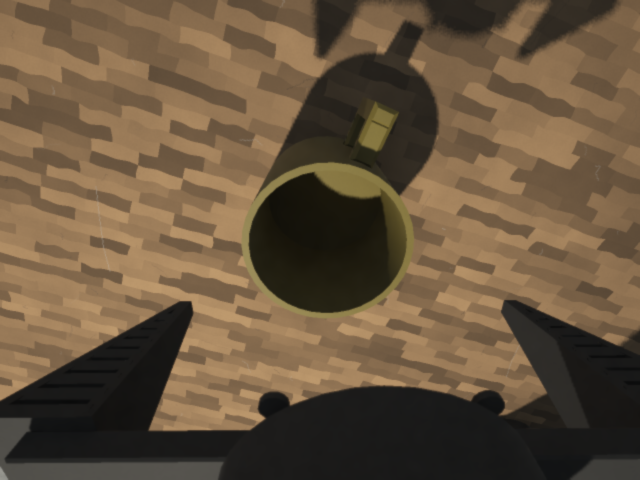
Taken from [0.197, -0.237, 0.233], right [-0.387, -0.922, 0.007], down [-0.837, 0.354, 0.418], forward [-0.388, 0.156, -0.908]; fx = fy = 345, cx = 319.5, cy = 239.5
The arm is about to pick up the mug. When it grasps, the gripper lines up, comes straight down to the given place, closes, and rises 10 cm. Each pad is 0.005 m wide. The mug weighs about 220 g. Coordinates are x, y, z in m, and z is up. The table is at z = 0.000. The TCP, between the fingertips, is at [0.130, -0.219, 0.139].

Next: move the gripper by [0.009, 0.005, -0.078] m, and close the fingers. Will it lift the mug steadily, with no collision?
Yes.
